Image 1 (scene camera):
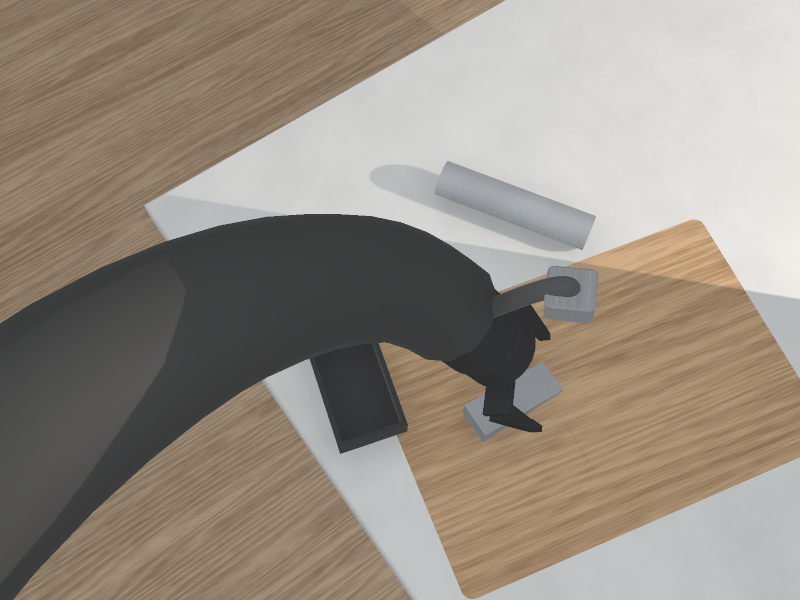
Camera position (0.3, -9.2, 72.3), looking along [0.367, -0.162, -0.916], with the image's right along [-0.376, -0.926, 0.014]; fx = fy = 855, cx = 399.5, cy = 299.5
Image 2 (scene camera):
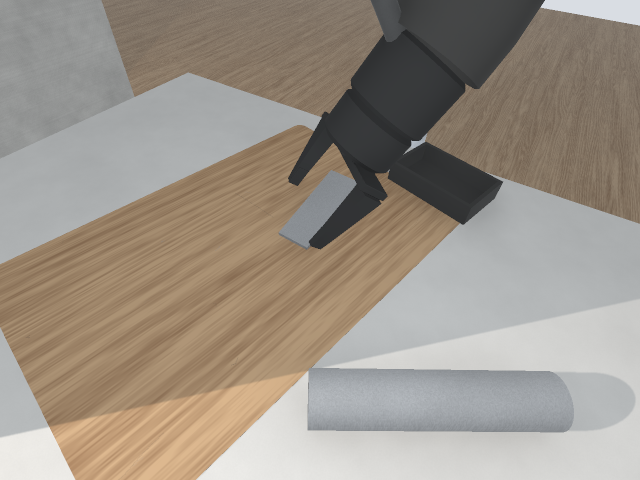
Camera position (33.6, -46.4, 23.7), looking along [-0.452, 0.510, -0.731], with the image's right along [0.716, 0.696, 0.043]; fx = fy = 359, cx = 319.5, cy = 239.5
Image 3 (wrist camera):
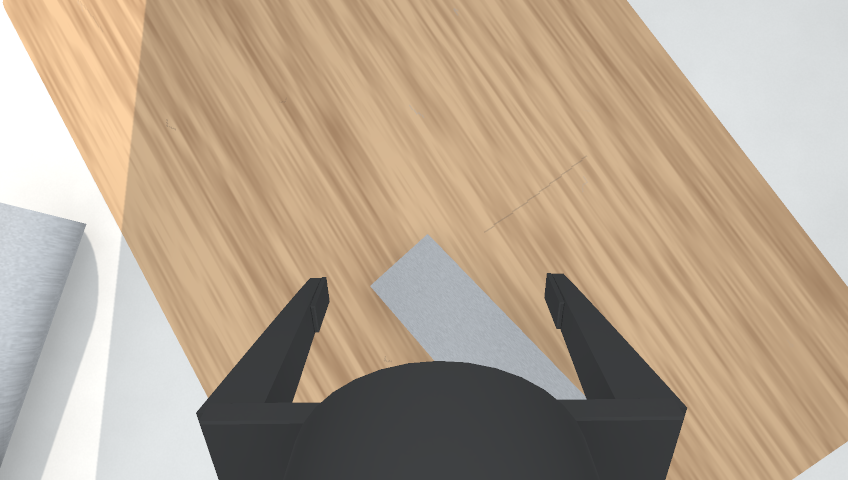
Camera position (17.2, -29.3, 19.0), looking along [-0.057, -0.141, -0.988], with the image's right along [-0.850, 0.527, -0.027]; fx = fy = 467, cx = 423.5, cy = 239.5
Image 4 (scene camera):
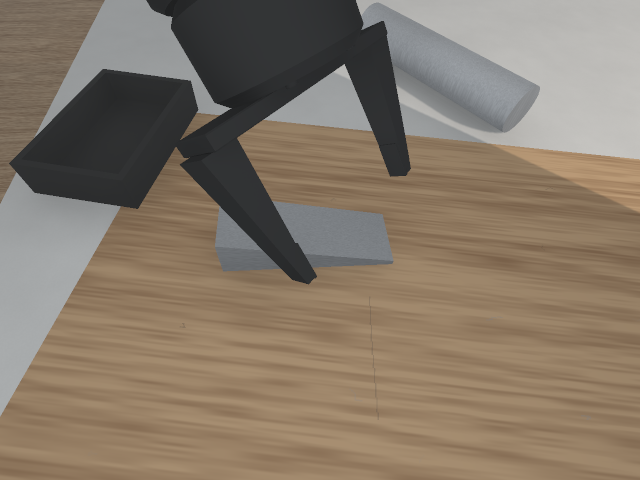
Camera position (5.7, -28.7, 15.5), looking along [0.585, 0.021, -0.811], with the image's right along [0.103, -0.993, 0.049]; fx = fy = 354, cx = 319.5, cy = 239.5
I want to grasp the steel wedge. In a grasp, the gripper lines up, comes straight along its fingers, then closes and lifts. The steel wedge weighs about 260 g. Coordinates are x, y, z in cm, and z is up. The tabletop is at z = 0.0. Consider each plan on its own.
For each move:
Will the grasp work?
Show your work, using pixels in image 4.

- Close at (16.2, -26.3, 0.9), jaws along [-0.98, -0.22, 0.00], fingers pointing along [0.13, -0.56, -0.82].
Open fingertips: (277, 181) and (286, 305)
Their height above the table: 0.9 cm
Way in: clear.
The fingers overlap it by 1.6 cm from their tips.
Width at the pads: 3.1 cm
Once gripped, the pads press on it head-on.
Weight: about 260 g
Center of mass: (286, 235)
The pads can hold that.
Answer: Yes

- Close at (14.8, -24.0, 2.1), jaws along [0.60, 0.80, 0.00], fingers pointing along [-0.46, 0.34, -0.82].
Open fingertips: (176, 195) and (284, 293)
Their height above the table: 2.1 cm
Way in: clear.
The fingers overlap it by 0.4 cm from their tips.
They meet a corner or a slope.
That's too steep for friction to hold.
Answer: No
